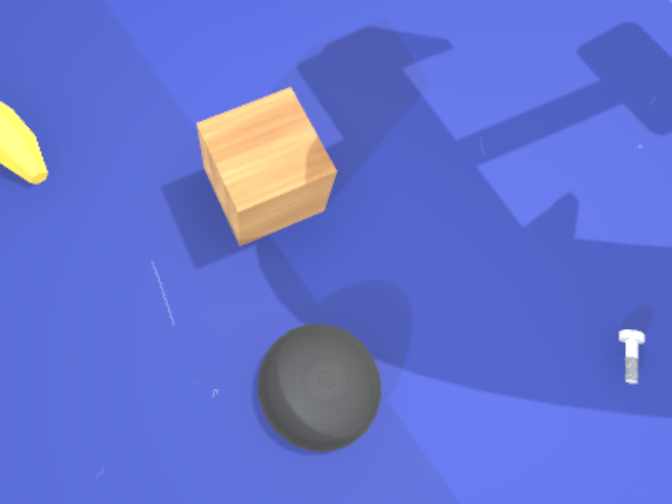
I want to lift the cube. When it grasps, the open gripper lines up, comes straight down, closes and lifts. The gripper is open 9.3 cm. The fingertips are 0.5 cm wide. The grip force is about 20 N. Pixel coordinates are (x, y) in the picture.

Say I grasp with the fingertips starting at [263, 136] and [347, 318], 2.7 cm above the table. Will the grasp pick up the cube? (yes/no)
no
